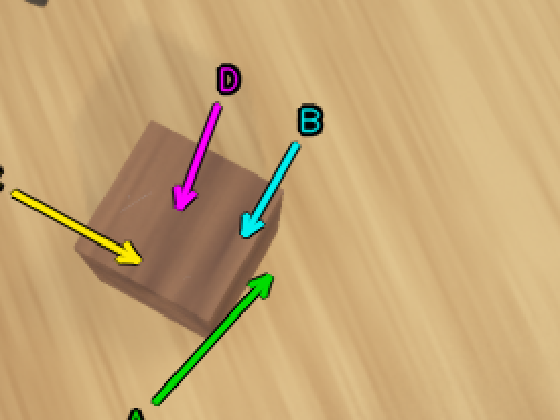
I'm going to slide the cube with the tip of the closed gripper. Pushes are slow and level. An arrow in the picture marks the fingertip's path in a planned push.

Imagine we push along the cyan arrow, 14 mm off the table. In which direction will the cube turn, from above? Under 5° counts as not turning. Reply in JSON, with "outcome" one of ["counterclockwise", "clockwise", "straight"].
{"outcome": "clockwise"}
